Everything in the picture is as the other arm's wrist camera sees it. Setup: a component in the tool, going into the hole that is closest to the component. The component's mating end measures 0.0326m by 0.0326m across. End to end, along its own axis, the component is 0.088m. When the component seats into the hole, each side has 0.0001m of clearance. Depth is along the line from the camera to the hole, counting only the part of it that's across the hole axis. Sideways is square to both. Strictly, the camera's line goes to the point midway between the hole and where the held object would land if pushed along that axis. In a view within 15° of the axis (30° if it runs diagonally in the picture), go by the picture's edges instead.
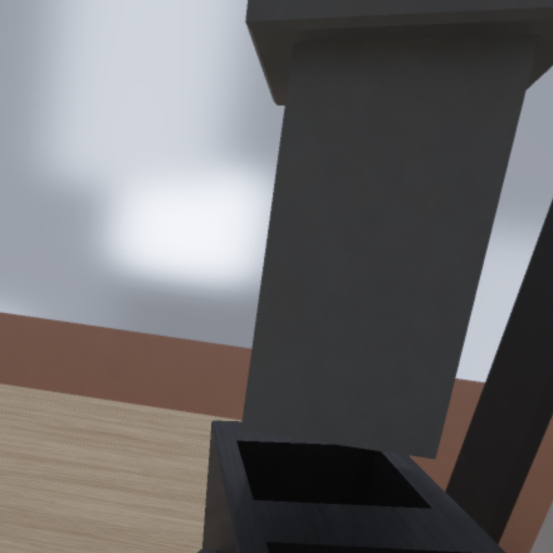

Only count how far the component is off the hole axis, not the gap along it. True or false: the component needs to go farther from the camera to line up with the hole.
True
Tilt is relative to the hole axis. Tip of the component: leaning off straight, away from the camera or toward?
Toward
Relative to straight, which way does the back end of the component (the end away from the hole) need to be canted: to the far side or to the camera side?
Camera side
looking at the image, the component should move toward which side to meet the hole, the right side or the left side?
the left side
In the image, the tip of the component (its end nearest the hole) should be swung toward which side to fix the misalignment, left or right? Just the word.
right
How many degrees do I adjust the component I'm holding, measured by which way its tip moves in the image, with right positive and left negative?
2°
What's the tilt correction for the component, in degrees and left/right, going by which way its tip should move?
2° right
